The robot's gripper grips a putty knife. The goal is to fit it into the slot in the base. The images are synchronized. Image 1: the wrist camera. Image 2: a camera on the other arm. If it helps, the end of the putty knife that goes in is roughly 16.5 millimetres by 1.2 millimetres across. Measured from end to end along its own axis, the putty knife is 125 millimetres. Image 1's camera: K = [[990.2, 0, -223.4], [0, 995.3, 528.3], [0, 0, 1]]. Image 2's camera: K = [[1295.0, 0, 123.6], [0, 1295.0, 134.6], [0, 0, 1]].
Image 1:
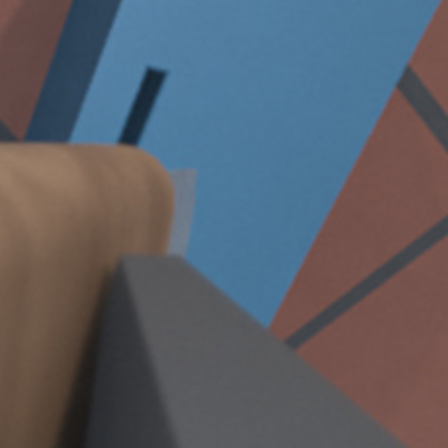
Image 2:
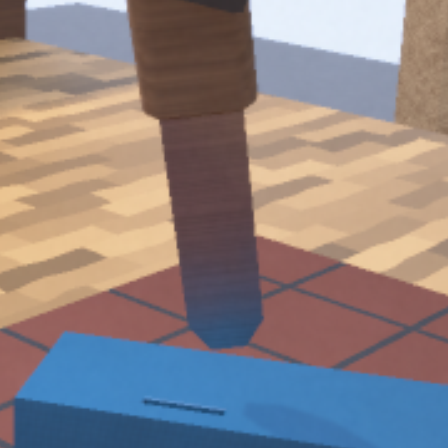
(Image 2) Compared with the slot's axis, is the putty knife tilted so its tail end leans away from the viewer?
no
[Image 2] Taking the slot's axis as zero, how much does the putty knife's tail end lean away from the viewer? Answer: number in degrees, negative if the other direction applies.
-22
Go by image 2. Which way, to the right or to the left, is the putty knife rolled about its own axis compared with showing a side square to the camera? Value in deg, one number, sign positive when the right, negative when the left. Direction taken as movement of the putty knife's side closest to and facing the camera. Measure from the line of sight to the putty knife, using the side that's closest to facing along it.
0
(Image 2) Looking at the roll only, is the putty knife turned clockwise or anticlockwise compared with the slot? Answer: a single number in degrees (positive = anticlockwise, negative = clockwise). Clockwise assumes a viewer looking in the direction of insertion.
15
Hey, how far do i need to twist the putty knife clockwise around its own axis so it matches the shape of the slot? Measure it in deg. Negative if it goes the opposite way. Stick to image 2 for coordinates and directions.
15
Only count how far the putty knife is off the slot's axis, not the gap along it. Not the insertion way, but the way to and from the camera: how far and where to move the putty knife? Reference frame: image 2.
7.8 mm closer to the camera
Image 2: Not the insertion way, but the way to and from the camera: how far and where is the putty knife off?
7.8 mm too far from the camera
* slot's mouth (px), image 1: (130, 139)
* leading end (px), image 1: (187, 232)
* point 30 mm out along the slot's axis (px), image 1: (178, 189)
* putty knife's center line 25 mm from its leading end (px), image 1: (159, 249)
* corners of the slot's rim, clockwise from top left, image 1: (148, 68), (167, 73), (113, 206), (95, 201)
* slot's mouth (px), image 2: (183, 406)
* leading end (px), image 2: (228, 347)
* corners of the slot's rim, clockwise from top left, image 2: (145, 397), (225, 409), (223, 414), (142, 402)
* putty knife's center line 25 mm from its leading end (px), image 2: (218, 263)
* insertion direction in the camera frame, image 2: [-0.04, 0.97, 0.26]
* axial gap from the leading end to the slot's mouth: 11.2 mm
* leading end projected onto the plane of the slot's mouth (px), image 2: (225, 393)
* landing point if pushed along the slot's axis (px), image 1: (169, 211)
